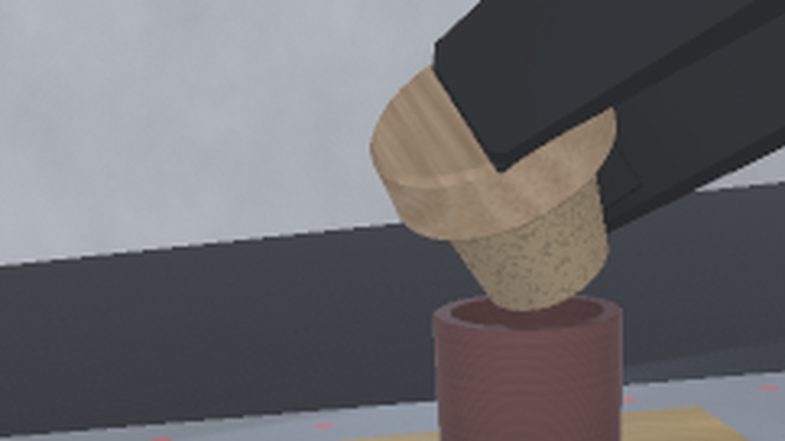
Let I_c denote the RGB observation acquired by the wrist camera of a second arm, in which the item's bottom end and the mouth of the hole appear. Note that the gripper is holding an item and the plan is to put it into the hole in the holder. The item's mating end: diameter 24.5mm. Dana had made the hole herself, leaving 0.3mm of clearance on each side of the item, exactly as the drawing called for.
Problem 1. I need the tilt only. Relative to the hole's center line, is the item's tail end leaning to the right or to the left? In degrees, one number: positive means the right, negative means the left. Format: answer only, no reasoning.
-18

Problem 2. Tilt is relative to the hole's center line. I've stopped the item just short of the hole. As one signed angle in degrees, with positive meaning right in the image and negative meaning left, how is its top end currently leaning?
-18°

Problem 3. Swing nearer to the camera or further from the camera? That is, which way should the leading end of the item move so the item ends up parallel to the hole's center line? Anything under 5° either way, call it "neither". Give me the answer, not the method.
nearer

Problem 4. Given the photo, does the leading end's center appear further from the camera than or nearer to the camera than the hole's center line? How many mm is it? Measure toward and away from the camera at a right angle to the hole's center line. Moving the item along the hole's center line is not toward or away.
Can't tell exactly from this view: somewhere between 17.0 mm nearer and 5.0 mm nearer. I'd look again from closer, or from another side.

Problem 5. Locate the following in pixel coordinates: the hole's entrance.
(527, 310)

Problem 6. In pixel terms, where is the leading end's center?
(546, 265)

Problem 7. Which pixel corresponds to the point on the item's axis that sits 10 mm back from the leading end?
(524, 212)

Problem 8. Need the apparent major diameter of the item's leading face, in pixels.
130

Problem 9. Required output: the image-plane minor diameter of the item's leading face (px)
75

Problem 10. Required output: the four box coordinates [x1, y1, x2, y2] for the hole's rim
[450, 295, 604, 327]

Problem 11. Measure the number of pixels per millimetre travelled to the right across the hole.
6.2

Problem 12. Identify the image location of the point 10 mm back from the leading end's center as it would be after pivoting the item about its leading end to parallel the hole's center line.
(545, 197)

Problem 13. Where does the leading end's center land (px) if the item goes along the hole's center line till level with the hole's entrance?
(547, 318)
